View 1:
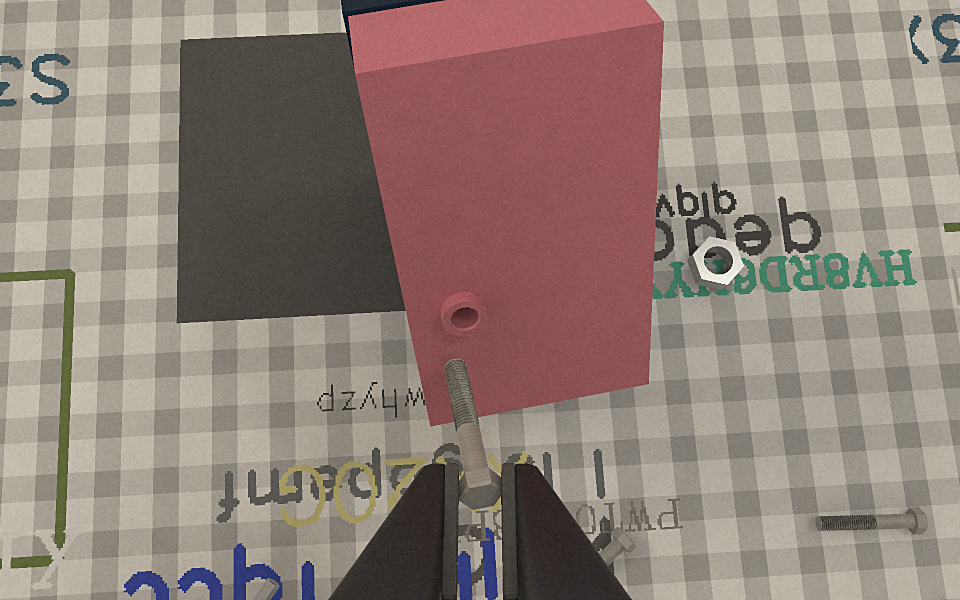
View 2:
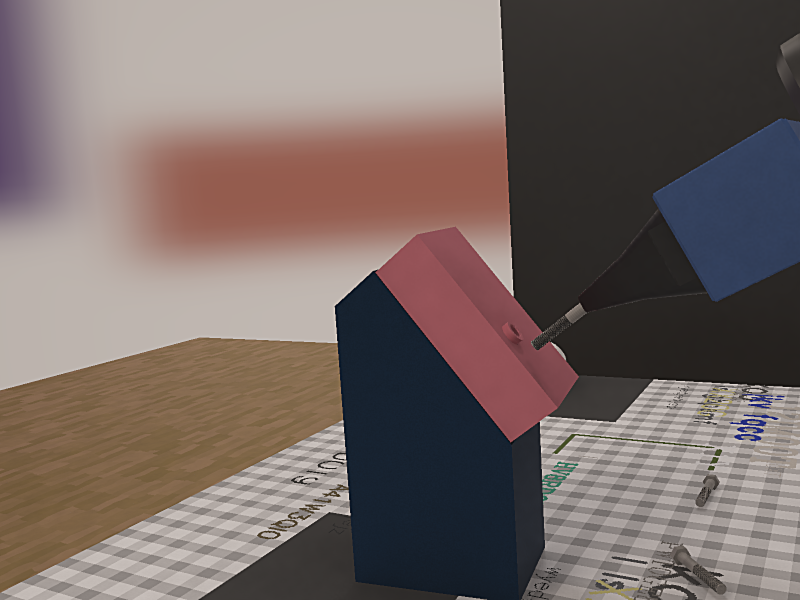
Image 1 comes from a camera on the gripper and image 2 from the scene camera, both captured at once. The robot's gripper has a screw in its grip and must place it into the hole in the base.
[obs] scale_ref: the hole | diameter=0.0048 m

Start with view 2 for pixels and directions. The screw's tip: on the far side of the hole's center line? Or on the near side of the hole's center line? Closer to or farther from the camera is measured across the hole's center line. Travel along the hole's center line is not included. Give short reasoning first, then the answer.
View 2: tip at (534, 346), hole at (515, 330)
View 1: tip at (455, 365), hole at (465, 319)
Let g be the gap along the axis, d the offset away from view 2's camera, and s the offset downward in view 2
s ≈ 8.0 mm
In view 2 it looks 1.7 mm out along the axis: 0.96 g + 0.29 d = 1.7
In view 1 it looks -3.6 mm across the axis (right is positive): 1.0 d - 0.07 s = -3.6
Solving: g = 2.7 mm, d = -3.0 mm
Answer: Near side
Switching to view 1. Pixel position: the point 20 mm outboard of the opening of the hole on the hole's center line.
(484, 403)
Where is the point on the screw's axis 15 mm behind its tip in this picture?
(468, 429)
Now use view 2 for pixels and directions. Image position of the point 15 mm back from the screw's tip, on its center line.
(568, 319)
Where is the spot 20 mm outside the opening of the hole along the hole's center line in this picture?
(560, 294)
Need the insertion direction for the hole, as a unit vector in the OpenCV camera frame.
[-0.69, 0.61, 0.38]
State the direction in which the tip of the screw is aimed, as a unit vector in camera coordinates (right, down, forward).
[-0.69, 0.61, 0.38]
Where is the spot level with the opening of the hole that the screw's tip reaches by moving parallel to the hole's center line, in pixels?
(528, 350)
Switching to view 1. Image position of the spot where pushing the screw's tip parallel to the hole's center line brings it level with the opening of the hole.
(452, 355)
